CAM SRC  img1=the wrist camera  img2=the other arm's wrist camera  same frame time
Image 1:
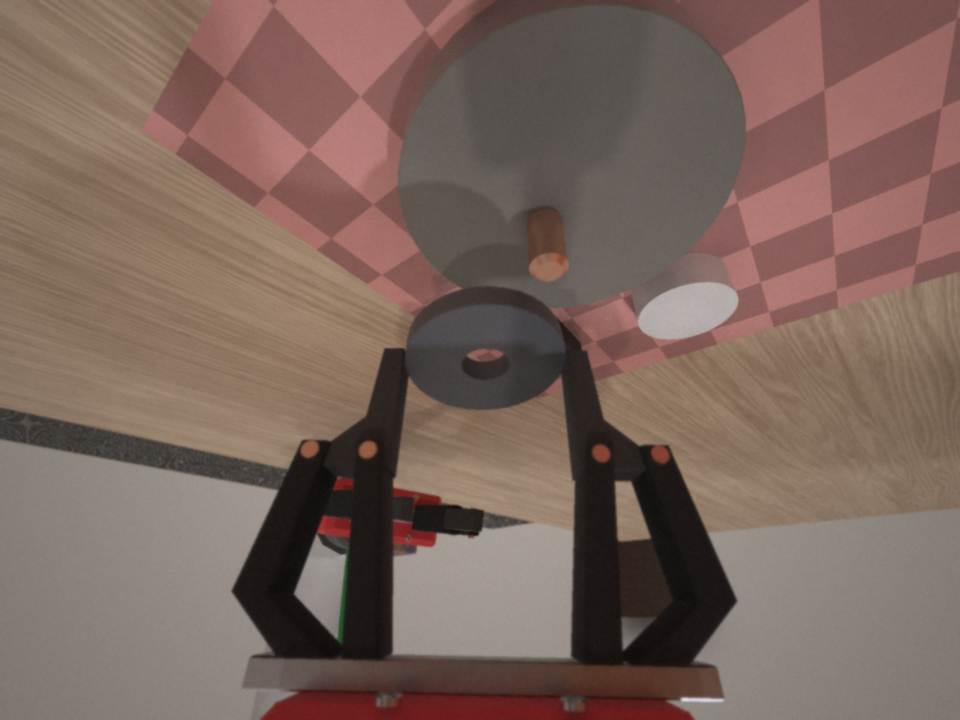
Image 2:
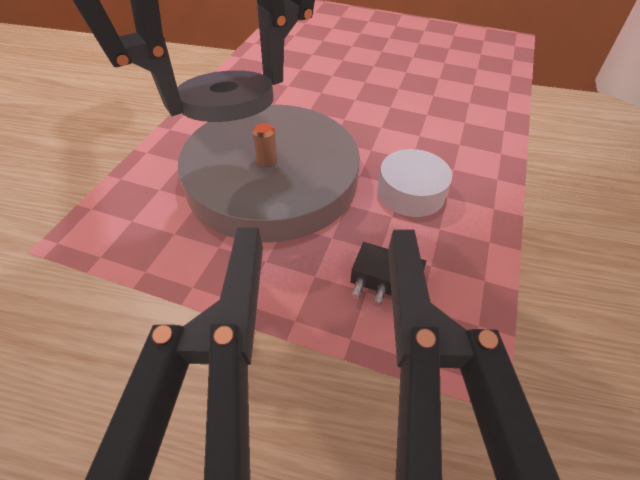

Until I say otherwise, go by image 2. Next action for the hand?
Tilt the gripped object's tail end 10 deg nearer to the camera, pivoting on its leading end. Shift the gripped object 18 mm to the right and 13 mm further from the camera. Then push it straight on.
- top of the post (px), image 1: (549, 271)
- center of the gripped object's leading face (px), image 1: (484, 346)
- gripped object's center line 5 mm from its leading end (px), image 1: (485, 357)
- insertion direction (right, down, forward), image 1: [0.02, -0.85, 0.52]
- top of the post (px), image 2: (263, 127)
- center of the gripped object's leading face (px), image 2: (226, 101)
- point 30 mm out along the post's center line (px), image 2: (259, 81)
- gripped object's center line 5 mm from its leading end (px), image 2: (225, 92)
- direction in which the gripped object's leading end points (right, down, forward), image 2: [0.03, 0.76, 0.64]
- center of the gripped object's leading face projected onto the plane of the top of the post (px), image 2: (233, 144)
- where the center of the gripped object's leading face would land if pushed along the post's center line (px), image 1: (485, 282)
